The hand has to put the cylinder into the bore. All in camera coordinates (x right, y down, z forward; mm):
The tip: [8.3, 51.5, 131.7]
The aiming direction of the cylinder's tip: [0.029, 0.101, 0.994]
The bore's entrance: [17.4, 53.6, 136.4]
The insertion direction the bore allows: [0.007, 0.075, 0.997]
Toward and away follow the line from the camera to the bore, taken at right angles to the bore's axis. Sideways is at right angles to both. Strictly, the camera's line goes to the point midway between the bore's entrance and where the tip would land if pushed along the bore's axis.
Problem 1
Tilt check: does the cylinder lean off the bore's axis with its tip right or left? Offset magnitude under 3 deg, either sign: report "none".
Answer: none

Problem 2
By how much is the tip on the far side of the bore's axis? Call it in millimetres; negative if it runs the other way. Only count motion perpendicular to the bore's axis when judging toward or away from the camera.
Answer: -4

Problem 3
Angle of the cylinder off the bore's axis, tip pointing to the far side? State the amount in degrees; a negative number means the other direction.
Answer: +1.8

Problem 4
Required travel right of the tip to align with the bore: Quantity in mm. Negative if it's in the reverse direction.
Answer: +8
